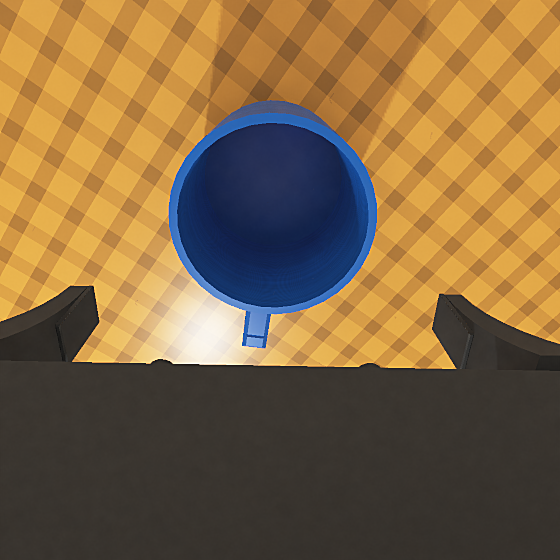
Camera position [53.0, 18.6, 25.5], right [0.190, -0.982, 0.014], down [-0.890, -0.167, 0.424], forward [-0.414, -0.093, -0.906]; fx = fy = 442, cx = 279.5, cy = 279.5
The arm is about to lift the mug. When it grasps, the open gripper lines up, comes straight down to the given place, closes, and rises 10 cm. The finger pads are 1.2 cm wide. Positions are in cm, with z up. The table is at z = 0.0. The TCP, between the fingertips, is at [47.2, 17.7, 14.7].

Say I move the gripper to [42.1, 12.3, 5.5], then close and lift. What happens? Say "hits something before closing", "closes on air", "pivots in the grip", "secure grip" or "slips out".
hits something before closing

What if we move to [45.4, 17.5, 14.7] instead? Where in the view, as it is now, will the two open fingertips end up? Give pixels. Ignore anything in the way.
[104, 358] and [422, 364]

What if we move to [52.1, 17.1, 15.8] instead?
[110, 129] and [556, 144]

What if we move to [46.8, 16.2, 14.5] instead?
[154, 319] and [477, 326]

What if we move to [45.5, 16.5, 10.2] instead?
[169, 291] and [411, 297]
